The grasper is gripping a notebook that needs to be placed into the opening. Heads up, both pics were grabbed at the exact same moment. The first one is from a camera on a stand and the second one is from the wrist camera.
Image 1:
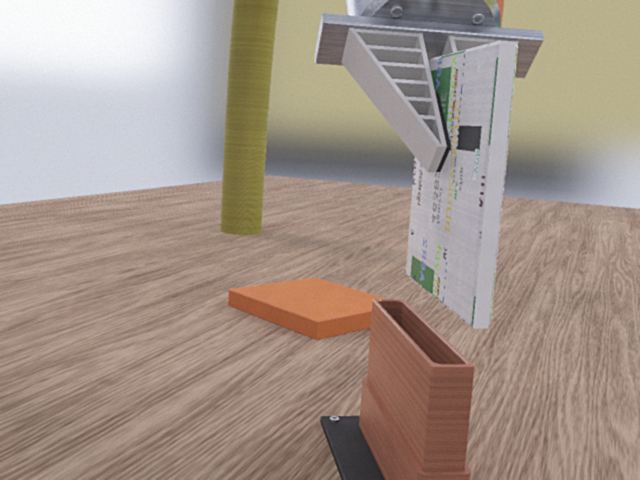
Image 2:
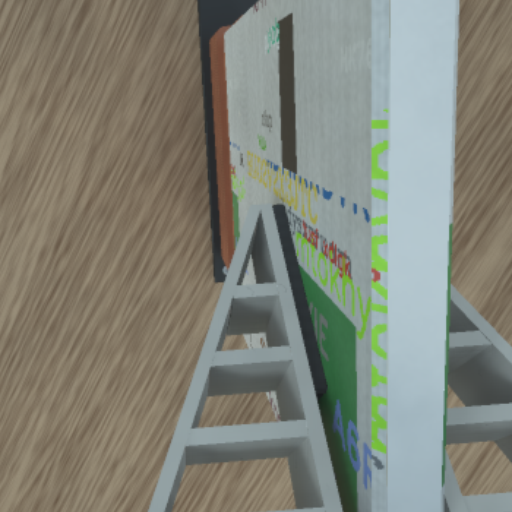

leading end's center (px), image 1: (442, 298)
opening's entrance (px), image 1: (416, 327)
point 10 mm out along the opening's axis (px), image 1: (418, 301)
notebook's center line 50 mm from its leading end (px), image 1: (453, 166)
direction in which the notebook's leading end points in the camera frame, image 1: [-0.06, 0.99, 0.16]
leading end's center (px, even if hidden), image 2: (245, 185)
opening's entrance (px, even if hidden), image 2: (272, 170)
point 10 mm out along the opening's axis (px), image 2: (281, 175)
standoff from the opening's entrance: 11 mm
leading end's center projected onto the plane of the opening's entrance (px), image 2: (238, 179)
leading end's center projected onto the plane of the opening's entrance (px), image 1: (439, 326)

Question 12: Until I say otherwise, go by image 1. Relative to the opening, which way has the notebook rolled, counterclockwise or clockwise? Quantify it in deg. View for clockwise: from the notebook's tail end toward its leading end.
0 deg

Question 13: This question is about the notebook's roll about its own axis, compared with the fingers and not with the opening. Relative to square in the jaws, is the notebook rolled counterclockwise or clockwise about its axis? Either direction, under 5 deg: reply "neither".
neither

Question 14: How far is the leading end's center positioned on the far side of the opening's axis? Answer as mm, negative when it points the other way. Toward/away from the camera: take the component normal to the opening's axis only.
+5

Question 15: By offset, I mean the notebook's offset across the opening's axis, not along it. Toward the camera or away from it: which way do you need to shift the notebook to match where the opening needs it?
Toward

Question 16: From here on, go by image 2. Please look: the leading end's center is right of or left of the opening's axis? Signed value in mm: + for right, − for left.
-10

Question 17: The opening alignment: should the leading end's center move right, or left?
right
